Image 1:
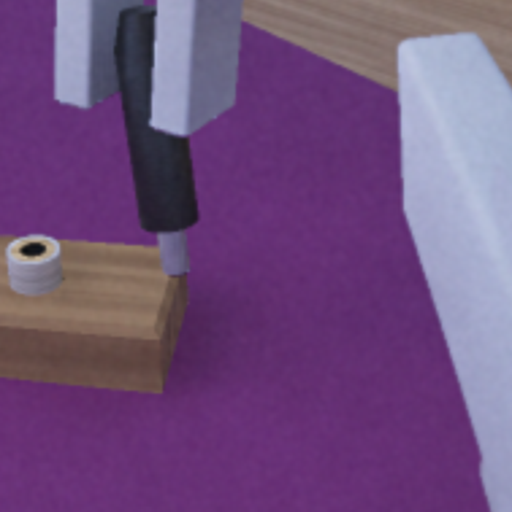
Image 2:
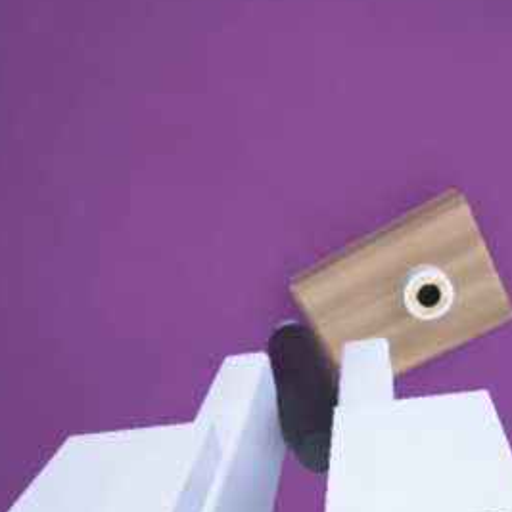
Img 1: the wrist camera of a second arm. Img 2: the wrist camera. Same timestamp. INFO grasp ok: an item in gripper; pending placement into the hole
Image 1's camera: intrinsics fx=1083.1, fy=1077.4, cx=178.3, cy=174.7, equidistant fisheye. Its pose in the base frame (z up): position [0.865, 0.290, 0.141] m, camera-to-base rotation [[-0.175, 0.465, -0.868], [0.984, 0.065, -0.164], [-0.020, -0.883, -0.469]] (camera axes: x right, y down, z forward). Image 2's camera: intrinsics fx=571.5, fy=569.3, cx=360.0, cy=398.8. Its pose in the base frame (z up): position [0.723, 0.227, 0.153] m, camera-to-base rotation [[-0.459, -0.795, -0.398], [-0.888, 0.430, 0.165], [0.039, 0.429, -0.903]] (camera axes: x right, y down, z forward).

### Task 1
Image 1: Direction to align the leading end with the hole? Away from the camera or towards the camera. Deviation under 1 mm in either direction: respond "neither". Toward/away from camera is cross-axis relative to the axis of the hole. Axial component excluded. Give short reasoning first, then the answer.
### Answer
Image 1: leading end at (176, 272), hole at (33, 249)
Image 2: leading end at (288, 330), hole at (428, 295)
Let g be the gap along the axis, d the offset away from image 1's camera, and s the offset to the right in image 1
s ≈ 28.6 mm
In image 1 it looks -7.3 mm out along the axis: 0.85 g + 0.52 d - 0.04 s = -7.3
In image 2 it looks -9.2 mm out along the axis: 0.3 g + 0.93 d + 0.2 s = -9.2
Solving: g = 3.2 mm, d = -17.1 mm
=> Away

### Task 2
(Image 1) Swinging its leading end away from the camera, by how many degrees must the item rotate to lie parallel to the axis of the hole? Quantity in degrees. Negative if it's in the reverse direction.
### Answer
+9

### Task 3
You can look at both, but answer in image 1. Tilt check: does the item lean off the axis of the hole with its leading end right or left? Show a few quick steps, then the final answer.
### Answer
Leading end at (176, 272)
50 mm back along its center line: (141, 22)
If it were straight, that would be at (171, 31)
The difference has a component of 26.4 px left
At about 5.66 px/mm, that's 26.4 / 5.66 = 4.7 mm
Its tail end leans asin(4.7 / 50) = 5° that way, so its leading end points right
=> Right

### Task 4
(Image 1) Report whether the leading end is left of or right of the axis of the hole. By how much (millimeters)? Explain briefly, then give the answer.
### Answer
Leading end at (176, 272), hole at (33, 249)
Gap along the axis ≈ 3.1 mm
Pushed straight in, it lands at (177, 285)
Its miss has a component of 141.5 px right
Scale that way ≈ 4.95 px/mm
Offset = 141.5 / 4.95 = 28.6 mm
=> 28.6 mm right
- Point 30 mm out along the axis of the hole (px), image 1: (20, 119)
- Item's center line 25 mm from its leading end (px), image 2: (301, 376)
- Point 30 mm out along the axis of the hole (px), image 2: (452, 338)
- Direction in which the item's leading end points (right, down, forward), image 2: [-0.21, -0.46, 0.86]
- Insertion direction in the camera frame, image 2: [-0.04, -0.43, 0.90]
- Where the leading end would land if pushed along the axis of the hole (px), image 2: (289, 326)

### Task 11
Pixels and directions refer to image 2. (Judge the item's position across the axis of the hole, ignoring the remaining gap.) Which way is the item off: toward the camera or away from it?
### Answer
Away from the camera, 3.0 mm.

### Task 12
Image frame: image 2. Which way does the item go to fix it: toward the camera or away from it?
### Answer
Toward the camera, 3.0 mm.
